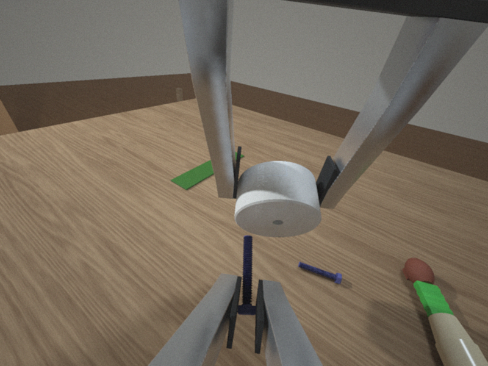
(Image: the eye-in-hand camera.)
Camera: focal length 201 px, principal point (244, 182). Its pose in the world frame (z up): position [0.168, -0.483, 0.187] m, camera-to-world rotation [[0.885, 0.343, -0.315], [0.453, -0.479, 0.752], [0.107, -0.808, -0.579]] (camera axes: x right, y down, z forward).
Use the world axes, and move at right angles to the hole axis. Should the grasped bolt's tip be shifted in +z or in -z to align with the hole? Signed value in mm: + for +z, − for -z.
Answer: 7.5

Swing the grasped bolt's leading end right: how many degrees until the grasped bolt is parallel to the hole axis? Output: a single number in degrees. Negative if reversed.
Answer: 2

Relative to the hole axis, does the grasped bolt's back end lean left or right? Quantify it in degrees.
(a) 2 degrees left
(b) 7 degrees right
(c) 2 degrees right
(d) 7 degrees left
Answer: c

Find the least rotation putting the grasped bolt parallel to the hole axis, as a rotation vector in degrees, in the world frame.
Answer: [0, 1, -2]

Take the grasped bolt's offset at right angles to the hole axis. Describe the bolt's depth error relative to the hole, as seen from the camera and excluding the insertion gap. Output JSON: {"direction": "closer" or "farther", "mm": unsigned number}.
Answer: {"direction": "farther", "mm": 5.1}

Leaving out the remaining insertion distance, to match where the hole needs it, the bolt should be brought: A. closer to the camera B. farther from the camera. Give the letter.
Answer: A

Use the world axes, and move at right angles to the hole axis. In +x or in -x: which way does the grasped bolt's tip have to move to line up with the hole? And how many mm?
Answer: +x, 17.0 mm

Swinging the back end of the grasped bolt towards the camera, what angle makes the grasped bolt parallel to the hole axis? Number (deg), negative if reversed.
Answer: 0

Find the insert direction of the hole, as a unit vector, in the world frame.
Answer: [-0.40, 0.85, 0.33]
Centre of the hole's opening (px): (278, 222)
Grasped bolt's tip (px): (248, 236)
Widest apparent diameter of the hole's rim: 11 px
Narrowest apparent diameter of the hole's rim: 5 px
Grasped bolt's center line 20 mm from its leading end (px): (247, 270)
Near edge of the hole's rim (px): (278, 220)
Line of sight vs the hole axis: 65 degrees
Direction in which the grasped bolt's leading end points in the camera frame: [0.03, -0.82, 0.58]
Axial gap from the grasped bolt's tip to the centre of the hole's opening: 8.1 mm
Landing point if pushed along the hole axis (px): (248, 224)
